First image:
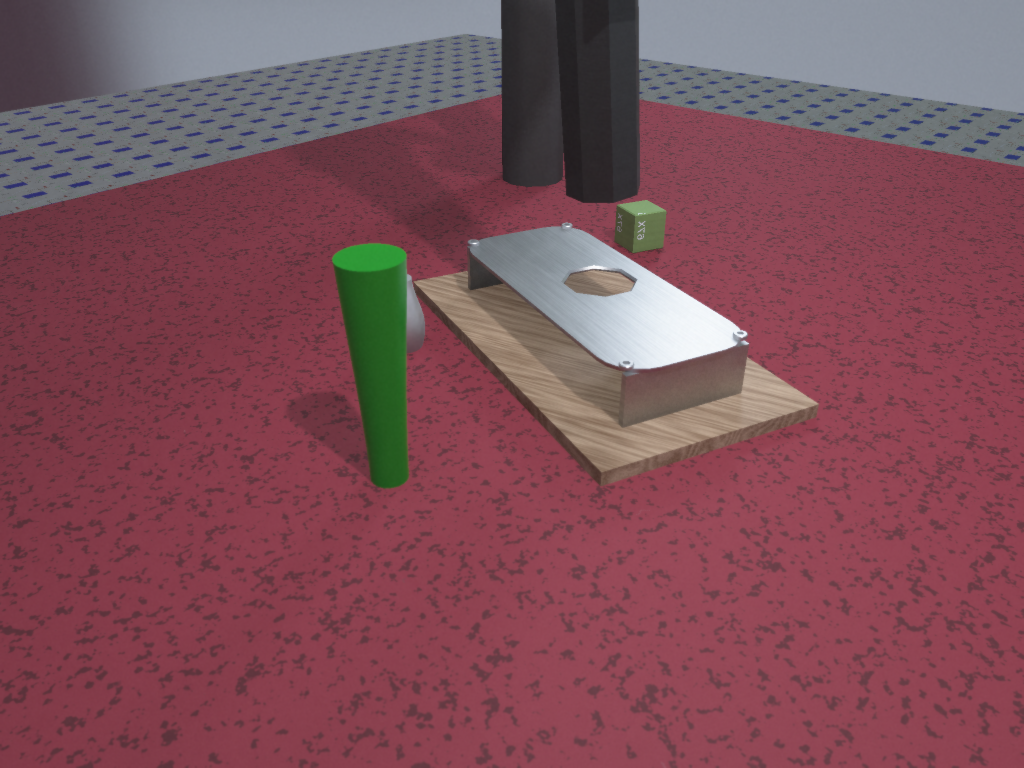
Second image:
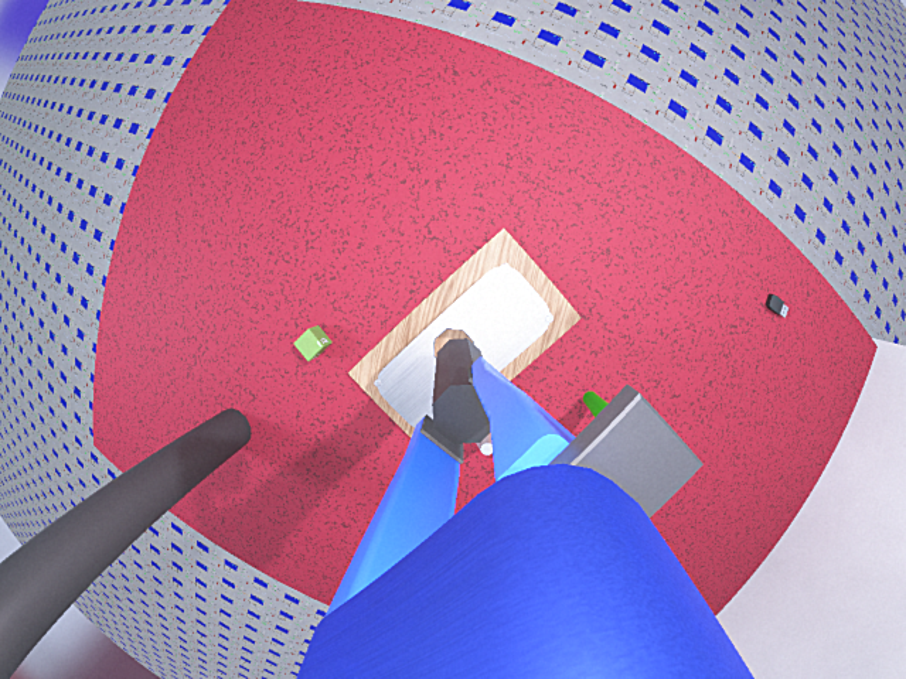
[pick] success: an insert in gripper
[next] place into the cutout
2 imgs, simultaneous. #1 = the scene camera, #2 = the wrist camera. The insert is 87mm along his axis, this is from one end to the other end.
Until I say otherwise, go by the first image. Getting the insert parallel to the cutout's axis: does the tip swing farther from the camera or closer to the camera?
closer
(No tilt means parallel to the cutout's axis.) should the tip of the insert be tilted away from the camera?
no
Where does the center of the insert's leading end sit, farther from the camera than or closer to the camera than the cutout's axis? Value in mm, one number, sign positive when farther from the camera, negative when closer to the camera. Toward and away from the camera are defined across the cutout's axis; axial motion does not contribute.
-6
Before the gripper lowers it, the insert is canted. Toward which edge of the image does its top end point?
Left
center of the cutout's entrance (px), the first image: (599, 280)
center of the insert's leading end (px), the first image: (603, 189)
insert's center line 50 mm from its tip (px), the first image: (599, 64)
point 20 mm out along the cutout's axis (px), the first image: (601, 237)
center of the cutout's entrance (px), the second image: (453, 348)
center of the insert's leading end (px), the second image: (459, 360)
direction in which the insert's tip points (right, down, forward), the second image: [-0.05, -0.24, 0.97]
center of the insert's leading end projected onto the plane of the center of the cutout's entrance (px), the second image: (461, 348)
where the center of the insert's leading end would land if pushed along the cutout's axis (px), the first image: (598, 285)
